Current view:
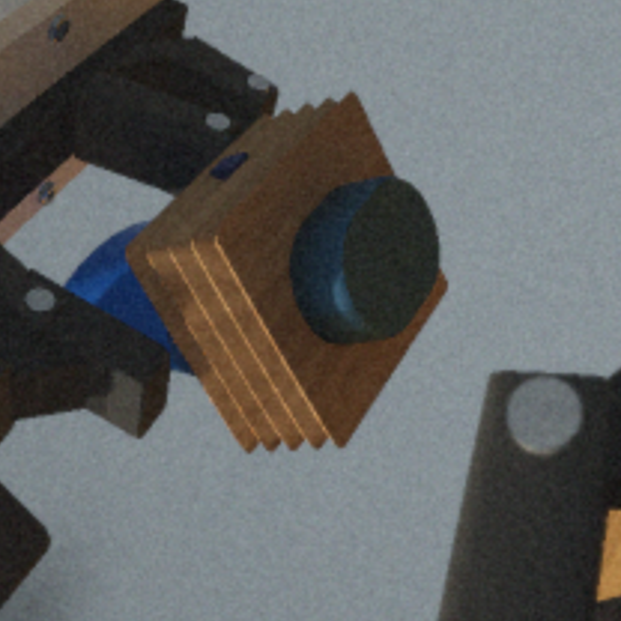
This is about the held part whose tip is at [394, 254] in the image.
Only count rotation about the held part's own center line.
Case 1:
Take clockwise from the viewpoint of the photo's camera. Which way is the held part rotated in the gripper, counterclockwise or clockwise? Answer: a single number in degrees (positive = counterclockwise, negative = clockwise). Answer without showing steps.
-2

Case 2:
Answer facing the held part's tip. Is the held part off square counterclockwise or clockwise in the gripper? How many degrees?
clockwise, 2°
